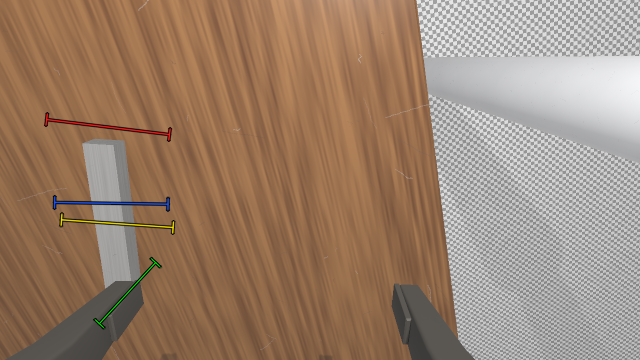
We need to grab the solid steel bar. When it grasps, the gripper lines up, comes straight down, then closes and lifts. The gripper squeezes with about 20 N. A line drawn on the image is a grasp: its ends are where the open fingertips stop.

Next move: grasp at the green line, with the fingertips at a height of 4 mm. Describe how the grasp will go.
A finger catches its edge, and pushes it aside.
